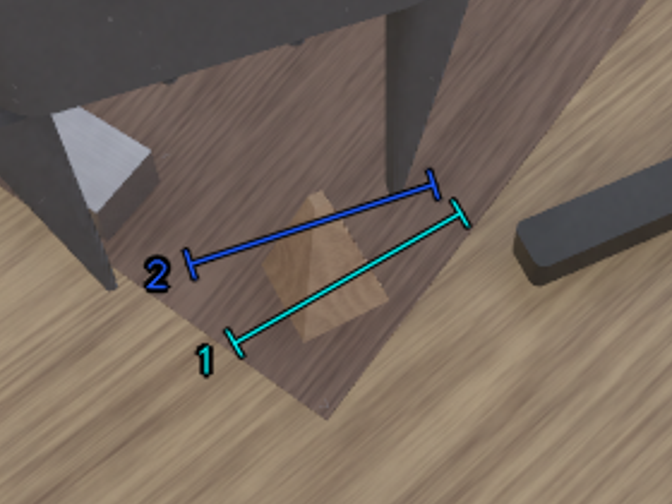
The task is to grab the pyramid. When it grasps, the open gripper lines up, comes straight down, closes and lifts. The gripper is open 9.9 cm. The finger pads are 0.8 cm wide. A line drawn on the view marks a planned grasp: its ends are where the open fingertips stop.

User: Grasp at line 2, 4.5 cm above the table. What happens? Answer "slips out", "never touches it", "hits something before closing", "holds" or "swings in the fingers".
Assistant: holds
